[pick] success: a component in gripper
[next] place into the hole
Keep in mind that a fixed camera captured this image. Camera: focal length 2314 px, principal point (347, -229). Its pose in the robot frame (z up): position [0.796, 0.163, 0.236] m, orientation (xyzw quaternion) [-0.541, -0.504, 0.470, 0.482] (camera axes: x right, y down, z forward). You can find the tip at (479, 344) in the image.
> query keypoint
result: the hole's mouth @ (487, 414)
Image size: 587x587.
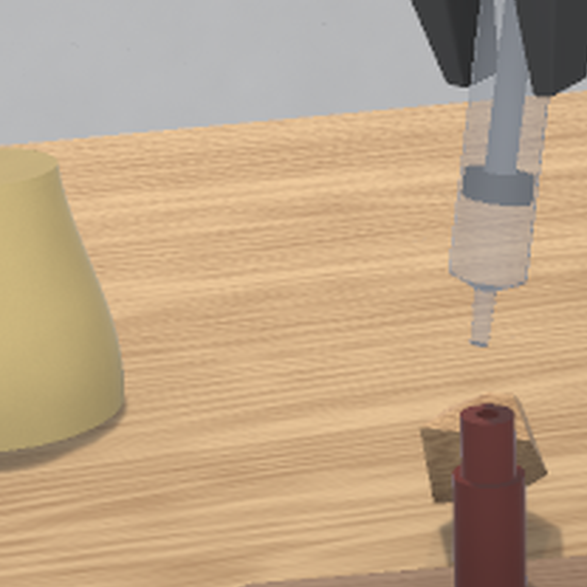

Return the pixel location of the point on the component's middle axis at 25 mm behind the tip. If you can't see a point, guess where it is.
(492, 235)
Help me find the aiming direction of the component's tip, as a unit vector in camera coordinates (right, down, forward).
[-0.12, 0.99, 0.01]
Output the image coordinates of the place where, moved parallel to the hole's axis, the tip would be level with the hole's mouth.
(479, 393)
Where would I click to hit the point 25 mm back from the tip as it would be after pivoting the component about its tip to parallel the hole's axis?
(477, 236)
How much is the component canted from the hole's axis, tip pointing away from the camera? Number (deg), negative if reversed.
-5.4
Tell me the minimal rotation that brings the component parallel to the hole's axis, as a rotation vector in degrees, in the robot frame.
[8, 5, 0]
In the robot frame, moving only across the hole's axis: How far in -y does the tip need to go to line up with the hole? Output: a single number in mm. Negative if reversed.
0
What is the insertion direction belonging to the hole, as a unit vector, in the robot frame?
[0.00, 0.00, -1.00]
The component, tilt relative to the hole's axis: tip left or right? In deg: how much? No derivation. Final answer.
7.9° left
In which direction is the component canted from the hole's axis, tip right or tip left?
left
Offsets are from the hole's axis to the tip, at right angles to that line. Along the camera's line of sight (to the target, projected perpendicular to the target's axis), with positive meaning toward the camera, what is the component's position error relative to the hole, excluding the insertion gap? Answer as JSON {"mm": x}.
{"mm": -12}
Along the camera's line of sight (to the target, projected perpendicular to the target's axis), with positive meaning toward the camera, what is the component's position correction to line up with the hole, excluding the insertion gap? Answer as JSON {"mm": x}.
{"mm": 12}
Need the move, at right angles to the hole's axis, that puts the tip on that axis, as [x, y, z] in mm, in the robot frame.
[12.5, 0.4, 0.0]
